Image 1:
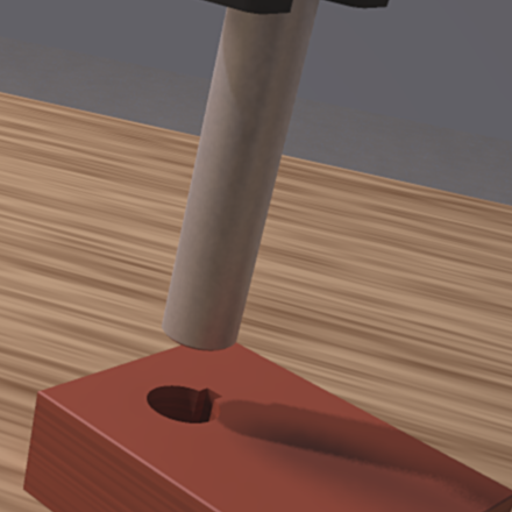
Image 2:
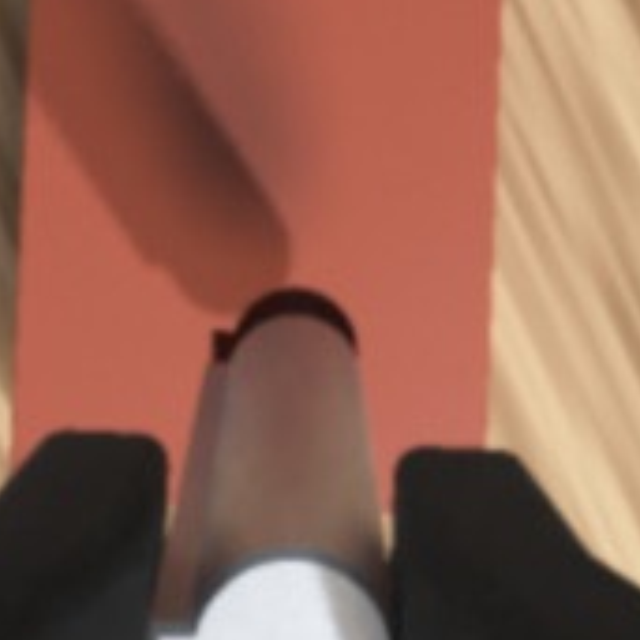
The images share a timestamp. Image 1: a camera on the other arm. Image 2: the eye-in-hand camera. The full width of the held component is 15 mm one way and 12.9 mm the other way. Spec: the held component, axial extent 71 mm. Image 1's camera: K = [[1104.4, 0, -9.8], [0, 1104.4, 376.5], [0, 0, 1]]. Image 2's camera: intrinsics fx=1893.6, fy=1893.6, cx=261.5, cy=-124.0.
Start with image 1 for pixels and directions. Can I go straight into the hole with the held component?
Yes. It's lined up and straight, so slide it straight in.
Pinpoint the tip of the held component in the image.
[198, 335]
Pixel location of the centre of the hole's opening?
[183, 403]
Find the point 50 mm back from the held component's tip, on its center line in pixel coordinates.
[265, 38]
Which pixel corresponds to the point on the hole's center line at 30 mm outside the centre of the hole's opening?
[218, 247]
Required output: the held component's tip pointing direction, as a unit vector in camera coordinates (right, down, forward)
[-0.11, 0.87, 0.48]
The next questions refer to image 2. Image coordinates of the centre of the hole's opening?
[294, 351]
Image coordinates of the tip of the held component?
[294, 381]
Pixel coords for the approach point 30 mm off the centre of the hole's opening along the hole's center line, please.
[293, 424]
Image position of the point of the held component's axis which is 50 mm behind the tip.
[292, 546]
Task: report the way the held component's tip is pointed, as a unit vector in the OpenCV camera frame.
[0.02, 0.04, 1.00]
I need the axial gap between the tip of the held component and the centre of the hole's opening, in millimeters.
13.7 mm
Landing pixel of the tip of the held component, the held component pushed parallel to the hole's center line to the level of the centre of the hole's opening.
[294, 351]
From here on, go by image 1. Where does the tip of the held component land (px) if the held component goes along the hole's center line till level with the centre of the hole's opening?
[183, 403]
